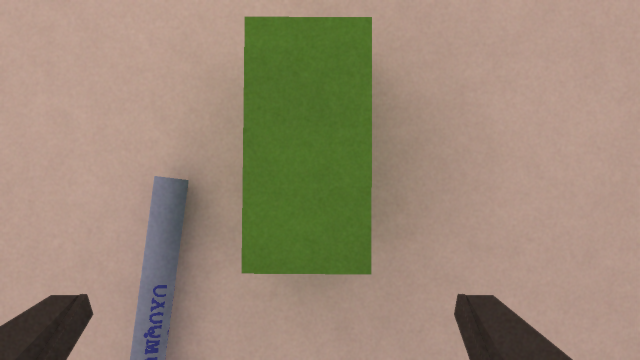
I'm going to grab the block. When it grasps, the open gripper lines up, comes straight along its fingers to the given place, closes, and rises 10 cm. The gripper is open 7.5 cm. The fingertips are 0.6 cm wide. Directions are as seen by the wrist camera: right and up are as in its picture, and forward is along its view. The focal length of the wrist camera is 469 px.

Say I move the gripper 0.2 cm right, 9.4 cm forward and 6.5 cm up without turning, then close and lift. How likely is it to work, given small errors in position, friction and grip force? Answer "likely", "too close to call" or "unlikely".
likely

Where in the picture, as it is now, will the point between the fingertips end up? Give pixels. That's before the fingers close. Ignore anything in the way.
(301, 82)

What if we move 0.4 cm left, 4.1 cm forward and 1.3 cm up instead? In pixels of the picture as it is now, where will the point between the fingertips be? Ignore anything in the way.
(273, 222)

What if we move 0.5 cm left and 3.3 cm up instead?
(248, 144)
